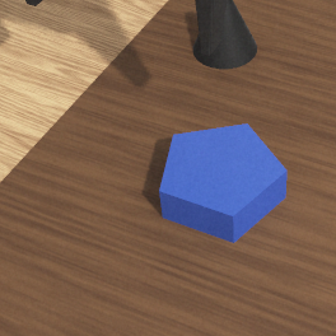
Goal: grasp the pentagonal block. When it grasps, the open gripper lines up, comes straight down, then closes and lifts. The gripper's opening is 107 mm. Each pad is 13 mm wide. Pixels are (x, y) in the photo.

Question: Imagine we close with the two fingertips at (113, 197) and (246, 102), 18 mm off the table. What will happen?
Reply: It slips out as the fingers close.
